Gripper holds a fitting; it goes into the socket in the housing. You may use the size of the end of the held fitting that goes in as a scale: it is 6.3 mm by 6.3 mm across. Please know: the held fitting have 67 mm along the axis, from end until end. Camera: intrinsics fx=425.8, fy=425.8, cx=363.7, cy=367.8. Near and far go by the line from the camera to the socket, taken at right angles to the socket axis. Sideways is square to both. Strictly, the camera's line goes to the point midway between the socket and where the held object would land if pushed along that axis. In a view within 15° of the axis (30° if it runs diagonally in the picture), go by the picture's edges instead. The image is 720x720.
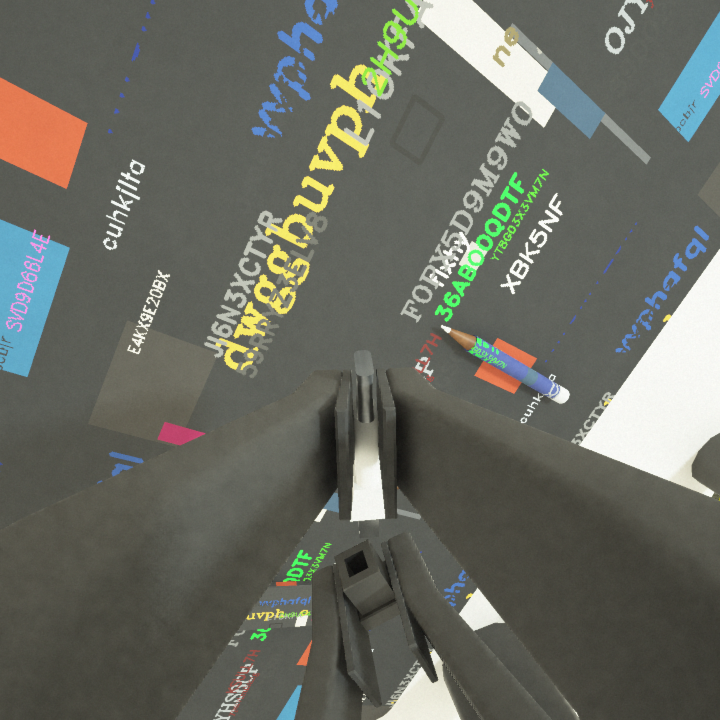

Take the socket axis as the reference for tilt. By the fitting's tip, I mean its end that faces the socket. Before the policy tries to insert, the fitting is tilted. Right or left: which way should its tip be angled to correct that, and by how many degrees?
Right, 16 degrees
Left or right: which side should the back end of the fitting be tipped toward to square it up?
Left
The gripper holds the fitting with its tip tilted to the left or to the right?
The tip is tilted to the left.
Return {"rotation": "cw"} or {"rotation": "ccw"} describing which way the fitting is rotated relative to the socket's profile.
{"rotation": "cw"}
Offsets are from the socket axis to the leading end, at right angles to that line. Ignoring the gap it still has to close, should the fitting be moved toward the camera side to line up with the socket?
Yes
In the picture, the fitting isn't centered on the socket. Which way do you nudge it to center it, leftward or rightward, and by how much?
Leftward, 9 mm
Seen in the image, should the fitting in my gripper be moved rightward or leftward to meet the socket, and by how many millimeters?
Leftward, 9 mm
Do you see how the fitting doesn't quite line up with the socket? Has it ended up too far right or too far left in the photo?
It's ended up too far right.
